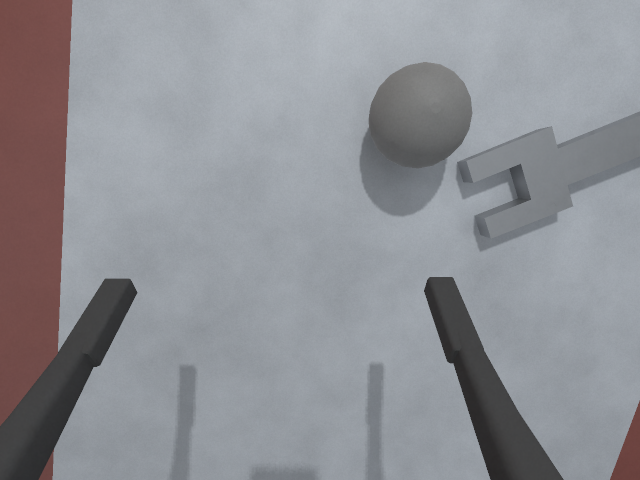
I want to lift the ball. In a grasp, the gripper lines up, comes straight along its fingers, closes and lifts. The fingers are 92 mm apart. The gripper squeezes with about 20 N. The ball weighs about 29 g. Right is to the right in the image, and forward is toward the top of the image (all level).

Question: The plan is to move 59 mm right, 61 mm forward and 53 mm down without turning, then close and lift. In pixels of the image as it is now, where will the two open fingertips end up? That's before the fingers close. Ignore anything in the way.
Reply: (319, 112) and (526, 114)

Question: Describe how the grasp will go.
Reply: It's held firmly, and lifts cleanly.
